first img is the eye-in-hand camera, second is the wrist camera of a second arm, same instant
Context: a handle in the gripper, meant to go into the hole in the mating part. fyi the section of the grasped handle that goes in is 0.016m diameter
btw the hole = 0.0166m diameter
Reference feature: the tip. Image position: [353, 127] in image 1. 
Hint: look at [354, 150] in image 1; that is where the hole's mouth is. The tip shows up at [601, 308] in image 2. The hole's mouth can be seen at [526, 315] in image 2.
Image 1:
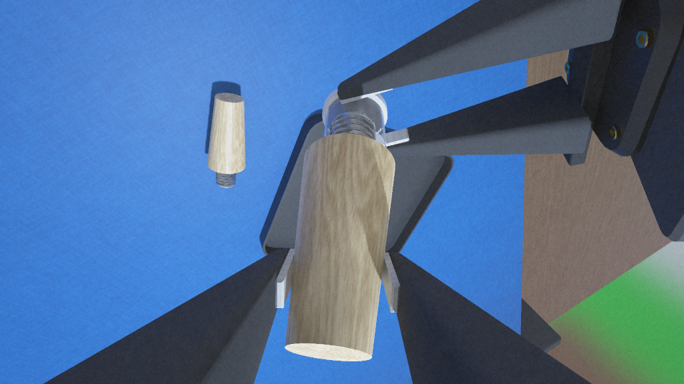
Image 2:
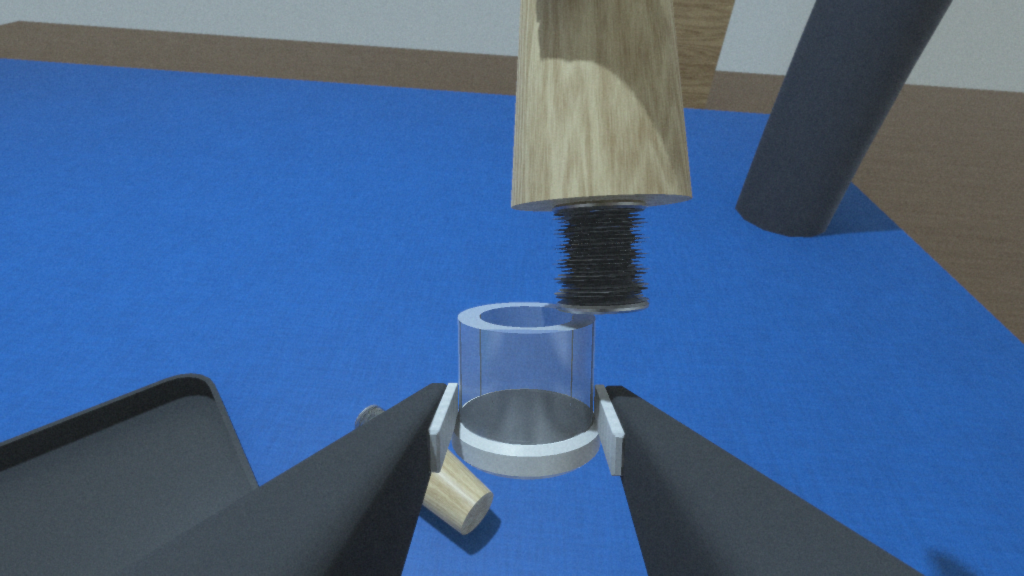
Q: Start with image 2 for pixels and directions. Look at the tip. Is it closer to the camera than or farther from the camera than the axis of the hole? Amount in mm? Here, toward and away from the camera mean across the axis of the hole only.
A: Closer, 3.1 mm
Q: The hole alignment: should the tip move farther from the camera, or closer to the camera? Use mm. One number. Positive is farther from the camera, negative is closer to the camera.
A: 3.1
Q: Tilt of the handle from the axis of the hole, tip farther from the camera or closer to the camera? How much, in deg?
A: Closer, 5.1 degrees
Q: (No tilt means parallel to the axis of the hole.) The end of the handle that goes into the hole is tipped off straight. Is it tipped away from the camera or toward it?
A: toward
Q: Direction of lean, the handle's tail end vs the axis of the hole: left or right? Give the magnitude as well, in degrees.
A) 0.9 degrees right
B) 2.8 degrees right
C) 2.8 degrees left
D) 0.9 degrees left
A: C
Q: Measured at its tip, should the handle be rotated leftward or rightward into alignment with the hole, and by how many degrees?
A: Leftward, 2.8°
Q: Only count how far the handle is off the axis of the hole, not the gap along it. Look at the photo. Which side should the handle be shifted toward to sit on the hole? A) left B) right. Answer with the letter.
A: A
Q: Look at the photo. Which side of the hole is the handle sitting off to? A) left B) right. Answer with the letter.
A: B
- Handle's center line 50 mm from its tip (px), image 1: [338, 262]
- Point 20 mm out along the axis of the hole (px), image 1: [354, 190]
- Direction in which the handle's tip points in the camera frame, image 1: [0.10, -0.82, 0.56]
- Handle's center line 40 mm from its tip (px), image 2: [595, 61]
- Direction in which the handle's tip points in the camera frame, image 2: [0.04, 1.00, 0.08]
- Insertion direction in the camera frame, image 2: [0.00, 0.99, 0.17]
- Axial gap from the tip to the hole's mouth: 2.3 mm
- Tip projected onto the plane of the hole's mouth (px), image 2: [601, 321]
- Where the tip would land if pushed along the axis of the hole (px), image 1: [353, 123]
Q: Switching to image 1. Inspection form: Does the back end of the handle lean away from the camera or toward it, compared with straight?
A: The back end leans 4.1° away from the camera.
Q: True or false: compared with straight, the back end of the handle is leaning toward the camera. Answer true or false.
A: false
